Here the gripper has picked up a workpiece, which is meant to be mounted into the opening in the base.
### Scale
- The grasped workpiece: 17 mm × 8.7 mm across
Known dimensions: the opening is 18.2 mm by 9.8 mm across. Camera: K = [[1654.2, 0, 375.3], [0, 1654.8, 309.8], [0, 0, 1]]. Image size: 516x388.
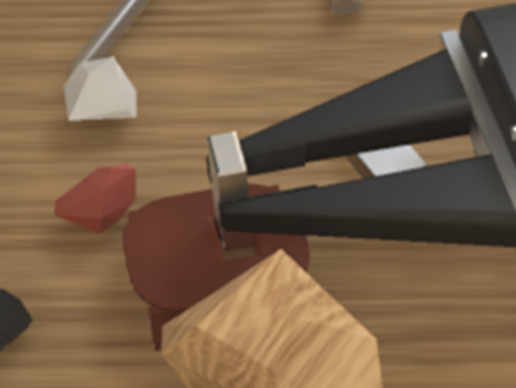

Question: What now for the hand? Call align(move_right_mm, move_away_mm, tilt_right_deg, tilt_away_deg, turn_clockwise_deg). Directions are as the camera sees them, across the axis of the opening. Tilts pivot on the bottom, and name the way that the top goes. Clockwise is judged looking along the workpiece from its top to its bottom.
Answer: align(0.0, -0.4, 0, 0, 0)
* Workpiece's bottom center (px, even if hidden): (234, 231)
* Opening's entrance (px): (234, 234)
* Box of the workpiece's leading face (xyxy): [218, 211, 249, 250]
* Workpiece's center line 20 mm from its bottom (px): (229, 185)
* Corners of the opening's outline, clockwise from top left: (213, 216), (244, 211), (256, 253), (224, 258)
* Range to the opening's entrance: 51.3 cm
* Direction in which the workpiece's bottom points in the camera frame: [0.00, 0.65, 0.76]
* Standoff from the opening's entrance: 1.2 mm
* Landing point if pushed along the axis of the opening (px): (234, 233)
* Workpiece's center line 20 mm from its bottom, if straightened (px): (229, 185)
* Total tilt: 0 degrees
